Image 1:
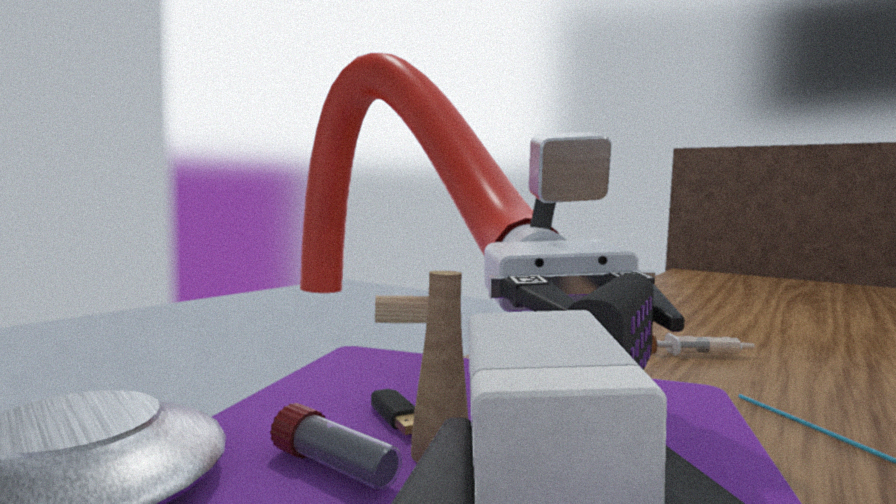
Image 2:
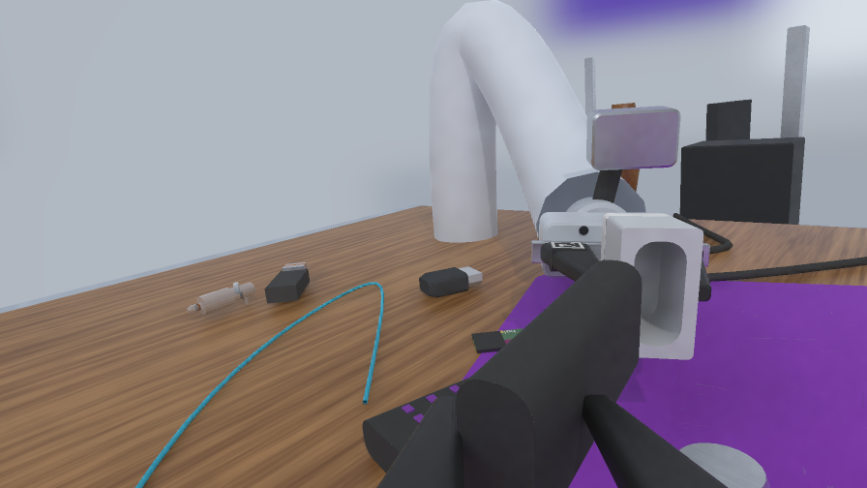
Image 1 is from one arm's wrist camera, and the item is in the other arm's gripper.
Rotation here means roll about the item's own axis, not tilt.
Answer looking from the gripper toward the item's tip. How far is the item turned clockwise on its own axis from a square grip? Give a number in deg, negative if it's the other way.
-2

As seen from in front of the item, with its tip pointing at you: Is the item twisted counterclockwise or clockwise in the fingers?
clockwise

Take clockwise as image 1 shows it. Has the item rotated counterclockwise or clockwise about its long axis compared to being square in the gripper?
clockwise

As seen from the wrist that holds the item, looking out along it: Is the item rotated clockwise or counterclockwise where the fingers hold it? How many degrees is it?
2° counterclockwise
